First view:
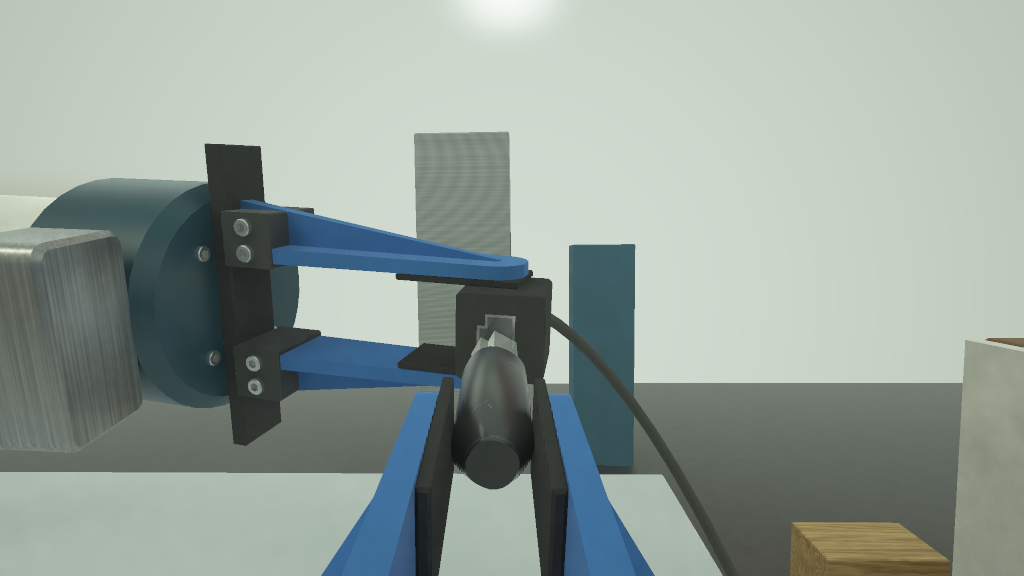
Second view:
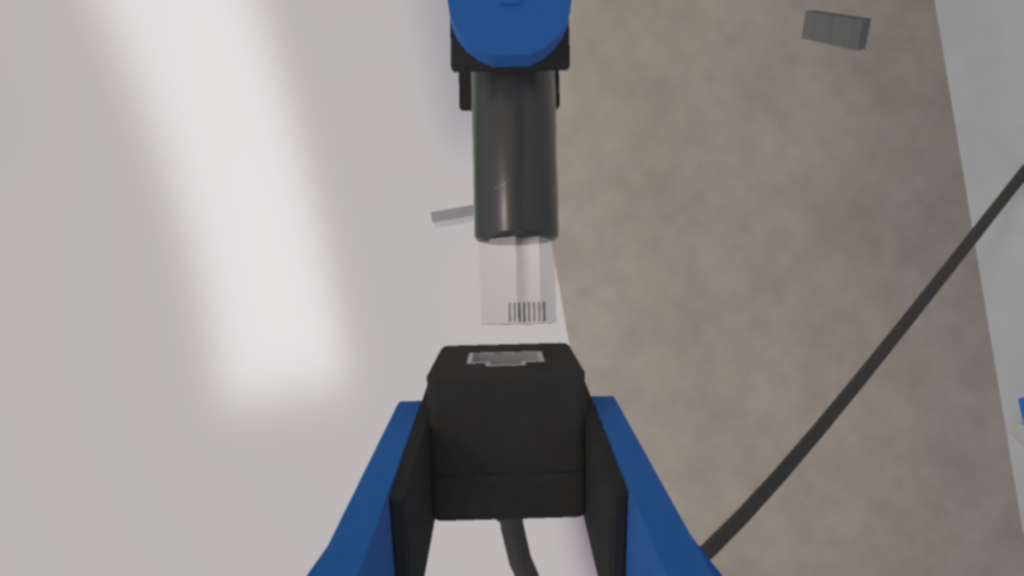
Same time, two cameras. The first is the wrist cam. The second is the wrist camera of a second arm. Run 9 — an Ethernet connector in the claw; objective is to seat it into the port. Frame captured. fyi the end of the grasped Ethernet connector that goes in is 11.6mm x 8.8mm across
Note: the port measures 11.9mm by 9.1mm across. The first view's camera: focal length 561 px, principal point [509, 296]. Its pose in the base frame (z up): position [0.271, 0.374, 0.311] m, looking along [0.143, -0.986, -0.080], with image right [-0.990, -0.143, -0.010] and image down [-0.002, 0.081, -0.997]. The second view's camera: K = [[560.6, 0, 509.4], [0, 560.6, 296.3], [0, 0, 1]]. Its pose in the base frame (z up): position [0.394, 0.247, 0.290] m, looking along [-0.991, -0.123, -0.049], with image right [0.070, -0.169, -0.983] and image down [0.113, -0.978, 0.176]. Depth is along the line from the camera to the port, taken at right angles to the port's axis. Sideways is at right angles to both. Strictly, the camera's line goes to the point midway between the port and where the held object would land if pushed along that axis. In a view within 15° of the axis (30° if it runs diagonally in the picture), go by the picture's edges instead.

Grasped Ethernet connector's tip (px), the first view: [494, 354]
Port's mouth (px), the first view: [499, 338]
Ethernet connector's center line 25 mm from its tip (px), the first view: [493, 392]
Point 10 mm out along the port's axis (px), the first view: [493, 350]
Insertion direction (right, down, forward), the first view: [0.14, -0.23, 0.96]
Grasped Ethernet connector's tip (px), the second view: [518, 324]
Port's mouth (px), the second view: [505, 357]
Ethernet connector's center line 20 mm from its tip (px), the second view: [516, 212]
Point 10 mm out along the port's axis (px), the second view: [504, 301]
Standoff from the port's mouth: 5.9 mm
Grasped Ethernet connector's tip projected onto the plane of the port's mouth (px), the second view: [519, 357]
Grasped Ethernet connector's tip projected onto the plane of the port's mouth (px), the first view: [498, 347]
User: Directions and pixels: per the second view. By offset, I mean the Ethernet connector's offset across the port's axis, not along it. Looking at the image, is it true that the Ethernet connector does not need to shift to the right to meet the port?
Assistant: Yes
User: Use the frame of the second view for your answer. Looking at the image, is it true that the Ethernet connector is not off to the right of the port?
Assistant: No
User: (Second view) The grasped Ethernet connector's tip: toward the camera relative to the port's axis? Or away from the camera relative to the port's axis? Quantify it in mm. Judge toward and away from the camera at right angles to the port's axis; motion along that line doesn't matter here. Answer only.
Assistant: 0.3 mm toward
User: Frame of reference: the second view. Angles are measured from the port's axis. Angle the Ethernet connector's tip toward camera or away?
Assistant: away
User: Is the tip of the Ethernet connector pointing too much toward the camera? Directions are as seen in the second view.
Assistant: Yes
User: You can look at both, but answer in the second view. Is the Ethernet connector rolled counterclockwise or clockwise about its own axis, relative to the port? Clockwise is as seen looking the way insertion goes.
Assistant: Clockwise
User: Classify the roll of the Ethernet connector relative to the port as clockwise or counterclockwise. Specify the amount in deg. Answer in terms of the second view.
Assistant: 28° clockwise
